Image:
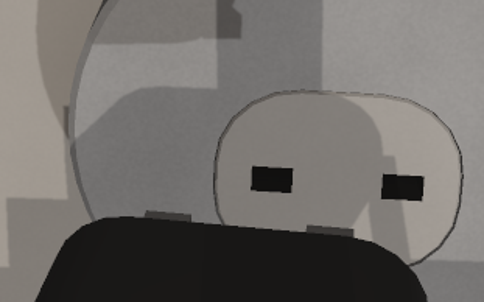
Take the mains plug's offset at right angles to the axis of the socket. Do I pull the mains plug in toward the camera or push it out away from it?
Push it out away from the camera, 12.2 mm.

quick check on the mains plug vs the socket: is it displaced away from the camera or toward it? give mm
toward the camera, 12.2 mm

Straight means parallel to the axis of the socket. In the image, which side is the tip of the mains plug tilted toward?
Right

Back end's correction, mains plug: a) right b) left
a

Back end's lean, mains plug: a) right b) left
b

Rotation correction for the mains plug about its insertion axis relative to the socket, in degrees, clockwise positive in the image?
+2

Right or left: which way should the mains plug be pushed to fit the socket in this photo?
It should be pushed to the right.

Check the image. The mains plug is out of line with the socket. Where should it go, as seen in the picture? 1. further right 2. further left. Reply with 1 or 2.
1

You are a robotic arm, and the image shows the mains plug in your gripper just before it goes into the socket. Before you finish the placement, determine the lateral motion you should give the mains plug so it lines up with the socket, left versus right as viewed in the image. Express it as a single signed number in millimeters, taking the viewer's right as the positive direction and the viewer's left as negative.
+13.7 mm
